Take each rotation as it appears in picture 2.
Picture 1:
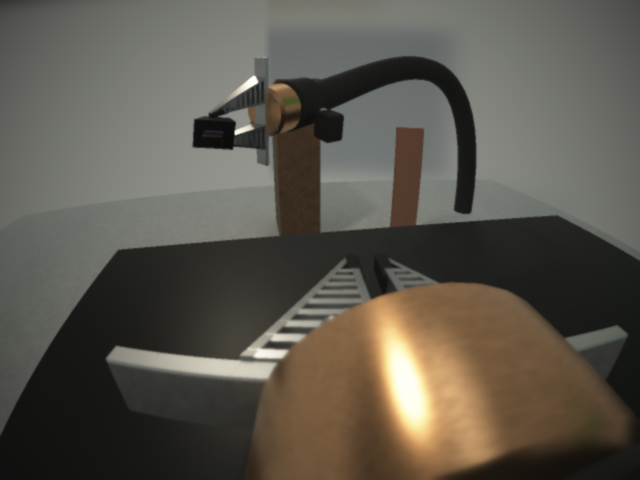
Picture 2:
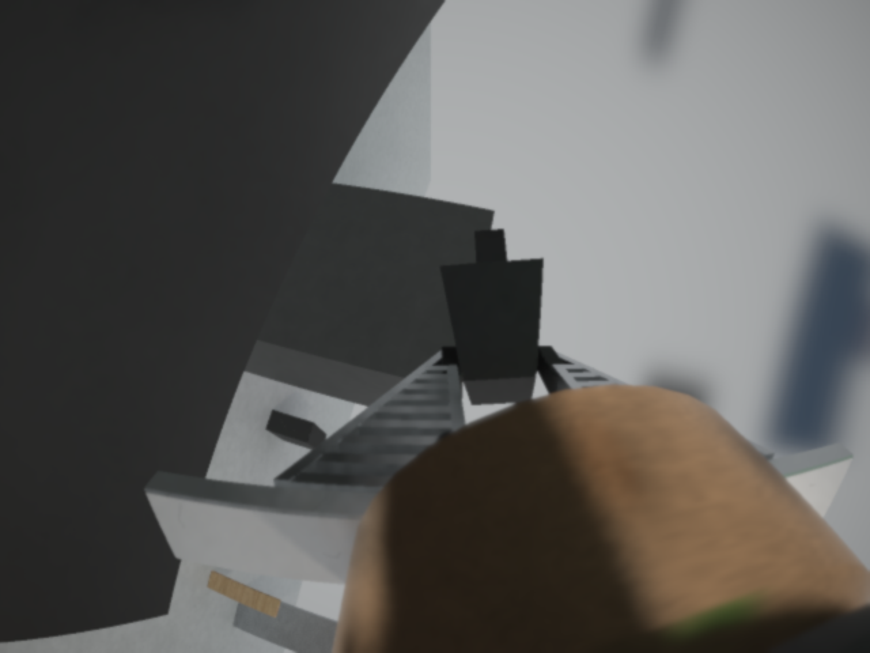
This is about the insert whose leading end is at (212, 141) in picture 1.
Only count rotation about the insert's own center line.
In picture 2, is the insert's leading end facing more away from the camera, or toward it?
Away
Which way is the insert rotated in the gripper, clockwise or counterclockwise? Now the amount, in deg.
Counterclockwise, 9°
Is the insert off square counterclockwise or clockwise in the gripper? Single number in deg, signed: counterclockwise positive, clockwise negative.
9
